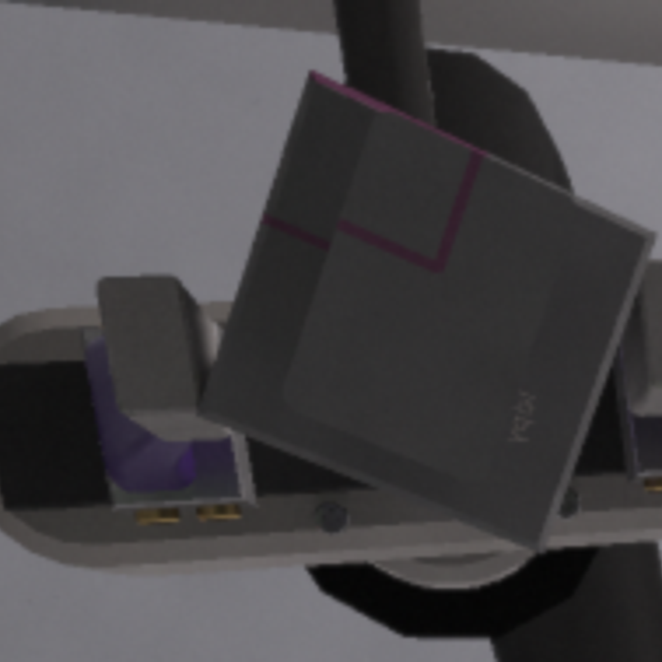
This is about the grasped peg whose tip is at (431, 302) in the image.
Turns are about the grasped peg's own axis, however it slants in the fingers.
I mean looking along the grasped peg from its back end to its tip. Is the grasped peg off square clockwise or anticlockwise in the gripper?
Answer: Anticlockwise

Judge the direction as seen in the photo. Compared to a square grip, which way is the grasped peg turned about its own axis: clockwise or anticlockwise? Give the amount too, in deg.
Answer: 27 deg clockwise
